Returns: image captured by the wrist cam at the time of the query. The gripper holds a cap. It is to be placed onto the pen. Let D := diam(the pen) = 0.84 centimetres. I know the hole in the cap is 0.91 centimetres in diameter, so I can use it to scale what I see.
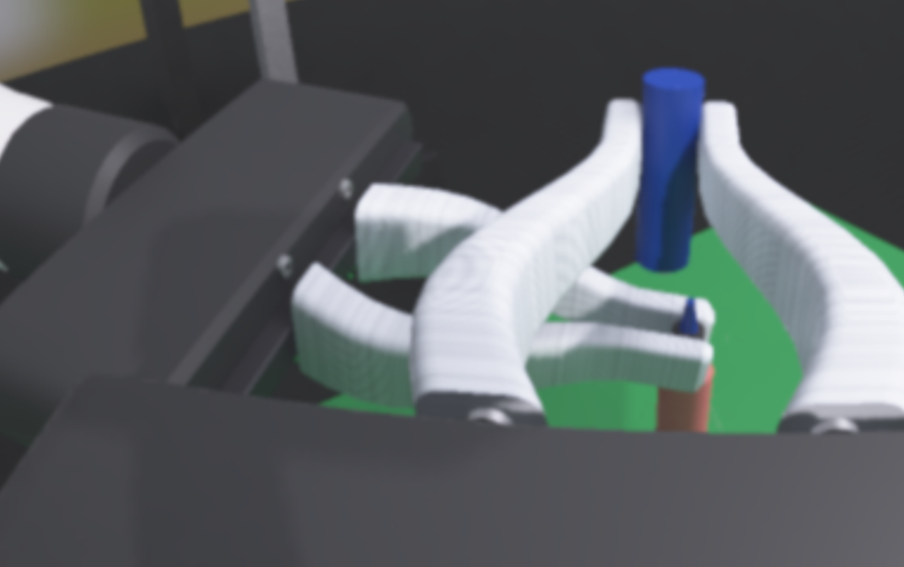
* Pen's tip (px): (690, 301)
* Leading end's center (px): (662, 259)
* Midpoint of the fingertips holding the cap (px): (670, 123)
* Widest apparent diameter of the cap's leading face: 54 px
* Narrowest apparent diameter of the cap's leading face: 29 px
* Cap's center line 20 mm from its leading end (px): (667, 174)
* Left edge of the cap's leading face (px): (635, 257)
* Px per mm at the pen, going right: 4.6
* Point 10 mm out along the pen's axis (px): (693, 263)
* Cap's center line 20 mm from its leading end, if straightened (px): (665, 175)
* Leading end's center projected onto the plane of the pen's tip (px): (660, 299)
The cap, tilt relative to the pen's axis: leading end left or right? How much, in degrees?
1.0 degrees left
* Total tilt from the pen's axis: 2.0 degrees
